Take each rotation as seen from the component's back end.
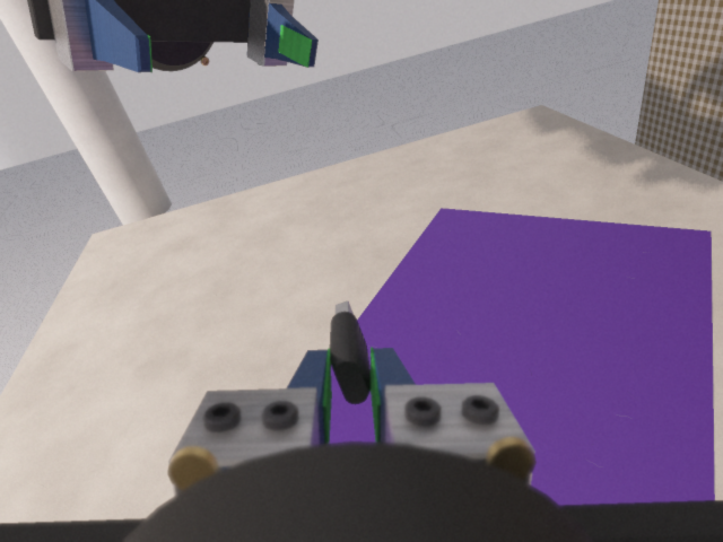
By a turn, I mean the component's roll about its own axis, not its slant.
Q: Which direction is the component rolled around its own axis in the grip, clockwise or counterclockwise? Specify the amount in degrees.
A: 19° counterclockwise
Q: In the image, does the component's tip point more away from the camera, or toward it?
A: Away
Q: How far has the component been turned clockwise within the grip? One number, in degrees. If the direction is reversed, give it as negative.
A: -19
